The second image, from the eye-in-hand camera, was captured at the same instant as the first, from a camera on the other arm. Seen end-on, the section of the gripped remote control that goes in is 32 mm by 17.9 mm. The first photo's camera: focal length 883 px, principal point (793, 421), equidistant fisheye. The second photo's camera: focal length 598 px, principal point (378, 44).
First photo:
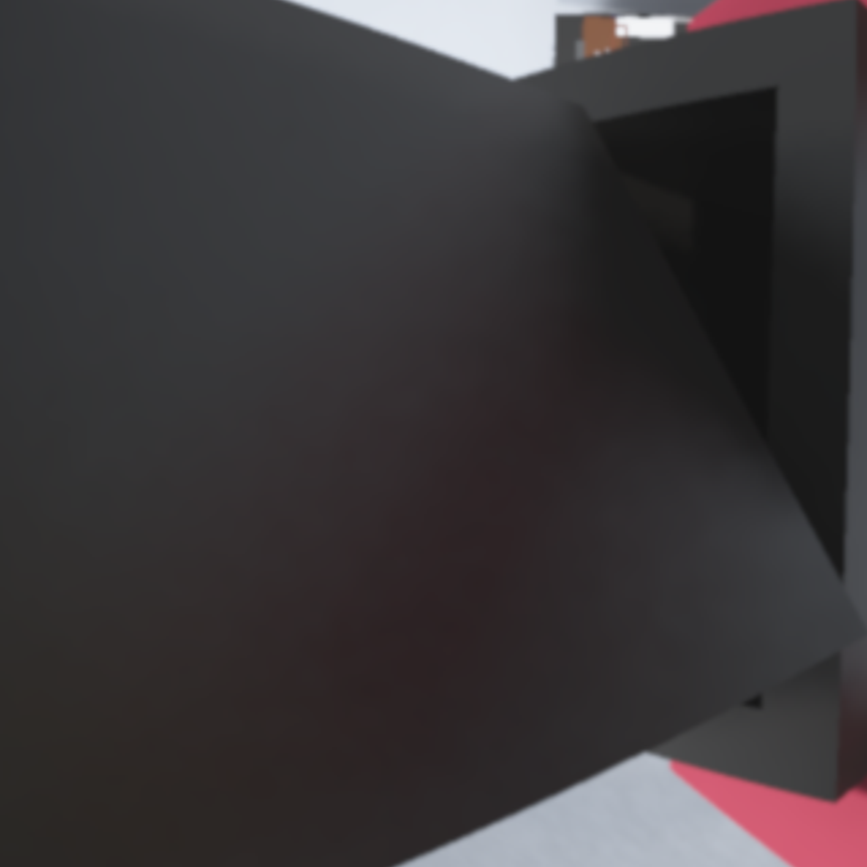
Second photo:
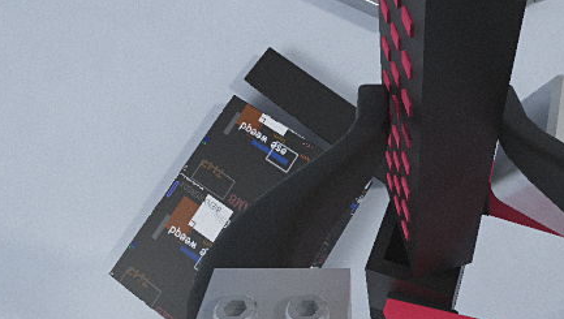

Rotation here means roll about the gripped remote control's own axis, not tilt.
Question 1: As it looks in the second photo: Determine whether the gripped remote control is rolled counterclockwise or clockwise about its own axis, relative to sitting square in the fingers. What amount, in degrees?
counterclockwise, 15.1°
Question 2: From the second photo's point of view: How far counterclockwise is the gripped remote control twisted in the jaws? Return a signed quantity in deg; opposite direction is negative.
15.1
